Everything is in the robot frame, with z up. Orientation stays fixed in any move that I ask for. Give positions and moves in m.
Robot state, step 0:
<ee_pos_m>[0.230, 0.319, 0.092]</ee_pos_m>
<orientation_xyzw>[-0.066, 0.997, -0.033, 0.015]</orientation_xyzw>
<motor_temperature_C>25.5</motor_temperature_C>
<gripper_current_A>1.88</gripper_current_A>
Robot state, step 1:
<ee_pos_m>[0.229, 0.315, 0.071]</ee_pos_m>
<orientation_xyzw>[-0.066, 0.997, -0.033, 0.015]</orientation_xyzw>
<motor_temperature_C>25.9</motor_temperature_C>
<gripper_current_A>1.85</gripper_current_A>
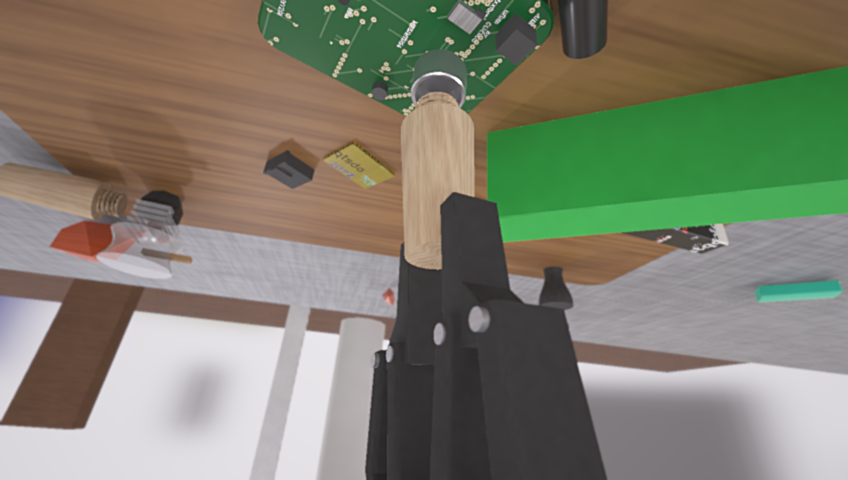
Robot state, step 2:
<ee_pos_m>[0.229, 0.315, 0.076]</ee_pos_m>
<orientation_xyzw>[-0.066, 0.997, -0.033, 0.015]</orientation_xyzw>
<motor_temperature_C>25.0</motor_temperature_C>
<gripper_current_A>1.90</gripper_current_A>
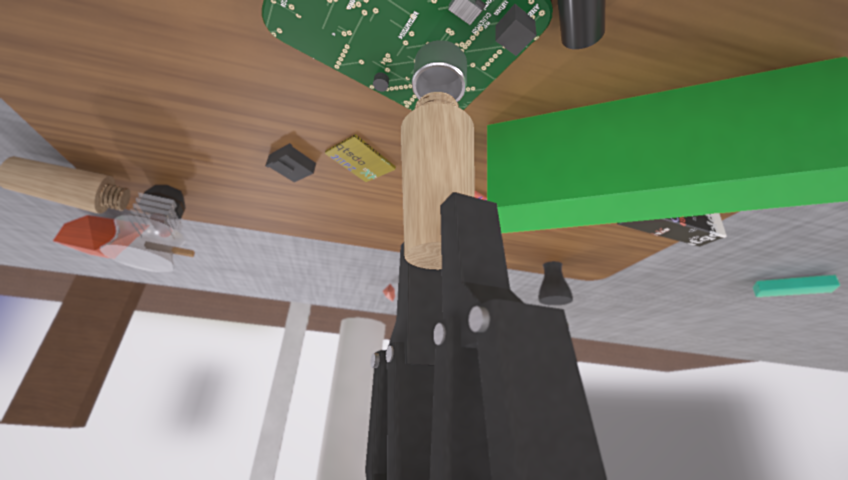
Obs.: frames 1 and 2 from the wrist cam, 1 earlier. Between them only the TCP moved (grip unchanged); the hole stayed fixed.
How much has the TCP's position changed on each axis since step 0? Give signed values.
[-0.001, -0.004, -0.016]
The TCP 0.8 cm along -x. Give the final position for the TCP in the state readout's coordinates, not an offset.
[0.221, 0.315, 0.076]
